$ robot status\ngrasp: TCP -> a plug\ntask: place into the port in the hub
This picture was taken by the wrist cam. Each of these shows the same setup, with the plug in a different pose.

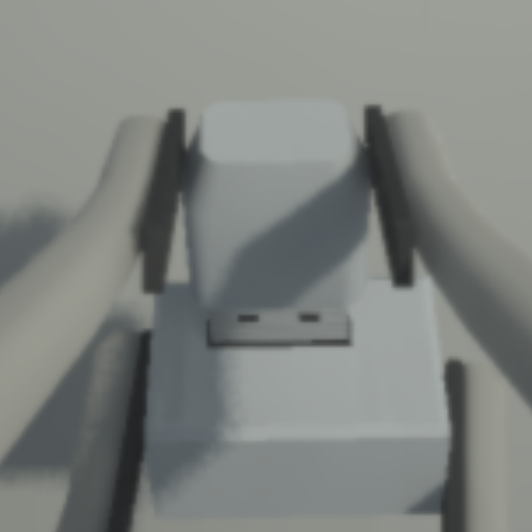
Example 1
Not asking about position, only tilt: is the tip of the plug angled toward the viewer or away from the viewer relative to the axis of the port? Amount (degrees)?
0.0°
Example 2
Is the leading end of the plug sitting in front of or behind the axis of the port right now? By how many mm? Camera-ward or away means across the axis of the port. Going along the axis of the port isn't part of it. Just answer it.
0 mm
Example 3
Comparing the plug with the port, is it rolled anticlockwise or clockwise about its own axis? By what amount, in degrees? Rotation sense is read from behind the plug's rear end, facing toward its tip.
0.0°
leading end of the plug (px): [279, 323]
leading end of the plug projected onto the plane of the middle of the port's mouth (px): [279, 324]

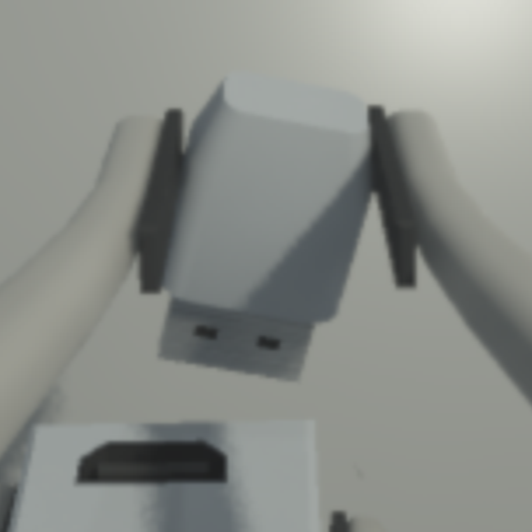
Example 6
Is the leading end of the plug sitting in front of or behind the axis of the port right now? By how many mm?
2 mm behind
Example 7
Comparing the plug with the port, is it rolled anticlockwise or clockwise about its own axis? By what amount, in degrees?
0.0°
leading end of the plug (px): [228, 356]
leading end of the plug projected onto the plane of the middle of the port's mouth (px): [231, 443]

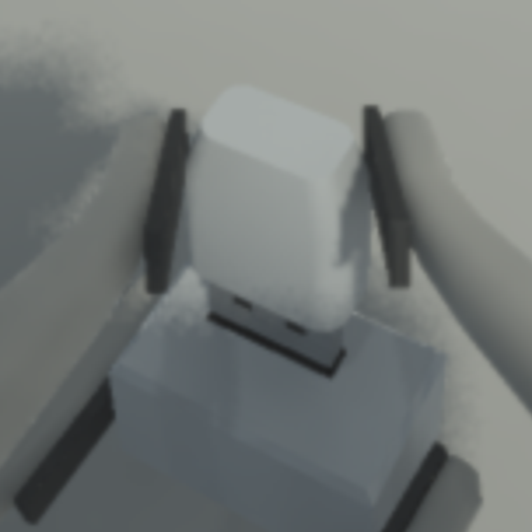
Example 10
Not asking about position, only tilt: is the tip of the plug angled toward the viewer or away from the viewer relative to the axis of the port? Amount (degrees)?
0.0°
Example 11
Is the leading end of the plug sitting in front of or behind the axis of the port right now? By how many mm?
0 mm
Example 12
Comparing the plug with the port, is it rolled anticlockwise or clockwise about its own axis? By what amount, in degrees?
0.0°
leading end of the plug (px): [280, 323]
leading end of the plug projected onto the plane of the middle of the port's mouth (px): [280, 328]

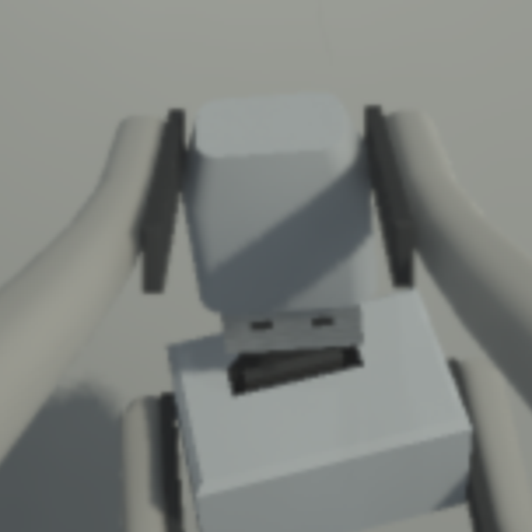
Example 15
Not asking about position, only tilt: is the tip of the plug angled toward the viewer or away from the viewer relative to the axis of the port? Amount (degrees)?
2.4° toward
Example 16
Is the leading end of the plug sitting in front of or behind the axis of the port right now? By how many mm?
4 mm in front
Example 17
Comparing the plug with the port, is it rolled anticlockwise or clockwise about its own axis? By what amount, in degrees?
12.6° clockwise
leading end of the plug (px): [294, 332]
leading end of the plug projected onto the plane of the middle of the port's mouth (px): [298, 396]

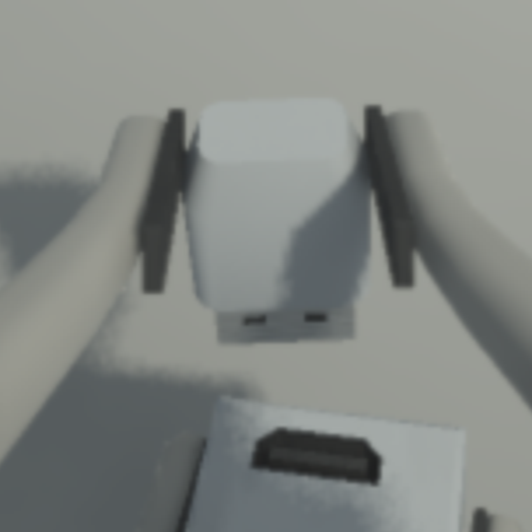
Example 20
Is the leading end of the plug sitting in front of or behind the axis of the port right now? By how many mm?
0 mm
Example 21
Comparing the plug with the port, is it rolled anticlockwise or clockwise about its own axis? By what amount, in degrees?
11.4° anticlockwise
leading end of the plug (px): [286, 324]
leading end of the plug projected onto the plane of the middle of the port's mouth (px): [302, 453]

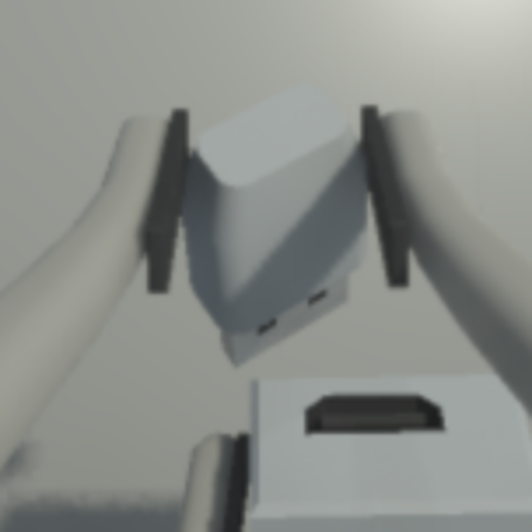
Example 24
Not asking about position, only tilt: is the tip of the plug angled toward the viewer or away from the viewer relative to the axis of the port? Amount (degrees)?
15.3° away
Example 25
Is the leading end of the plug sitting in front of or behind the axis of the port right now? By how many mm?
0 mm
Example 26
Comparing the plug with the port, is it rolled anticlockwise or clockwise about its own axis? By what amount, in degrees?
31.6° anticlockwise
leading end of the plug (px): [281, 319]
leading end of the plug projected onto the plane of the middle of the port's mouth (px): [283, 411]

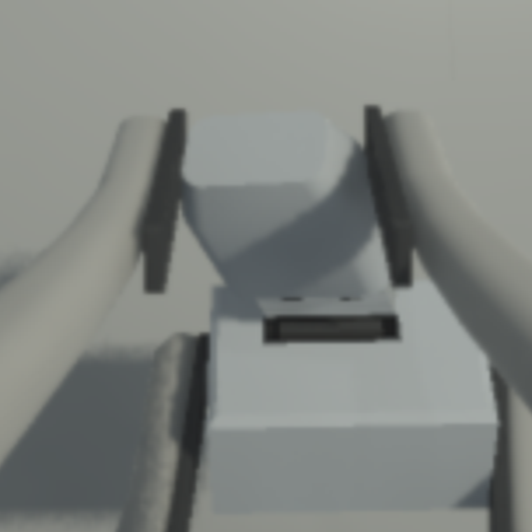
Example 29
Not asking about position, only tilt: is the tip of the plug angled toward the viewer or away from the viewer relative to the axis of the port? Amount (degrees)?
13.8° away
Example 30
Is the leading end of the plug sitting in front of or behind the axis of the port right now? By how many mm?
2 mm in front
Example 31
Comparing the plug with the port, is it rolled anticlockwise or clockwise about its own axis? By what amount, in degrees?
8.8° clockwise
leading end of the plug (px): [332, 295]
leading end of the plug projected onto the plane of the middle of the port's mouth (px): [331, 334]

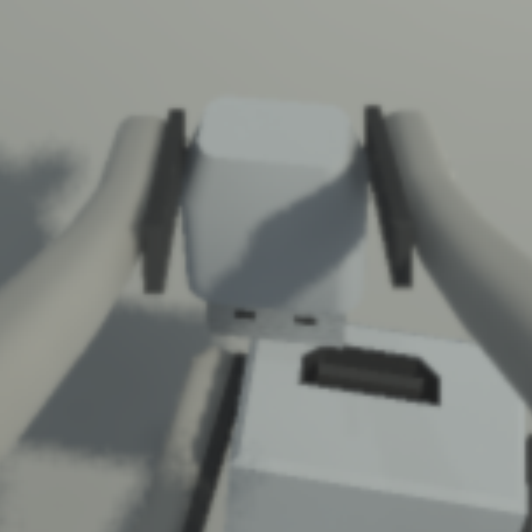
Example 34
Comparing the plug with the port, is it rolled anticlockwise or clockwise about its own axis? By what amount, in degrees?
0.8° anticlockwise
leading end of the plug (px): [278, 323]
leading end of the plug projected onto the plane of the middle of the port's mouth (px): [274, 358]
